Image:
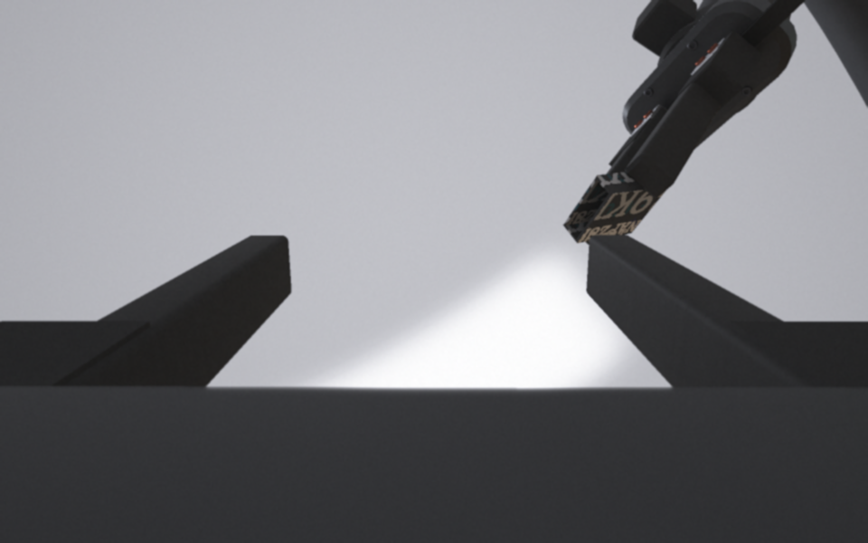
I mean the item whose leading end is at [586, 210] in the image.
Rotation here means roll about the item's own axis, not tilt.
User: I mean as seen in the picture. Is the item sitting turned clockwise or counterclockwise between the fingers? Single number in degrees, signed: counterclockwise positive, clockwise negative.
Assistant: 12
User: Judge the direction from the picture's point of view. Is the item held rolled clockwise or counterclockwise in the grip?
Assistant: Counterclockwise
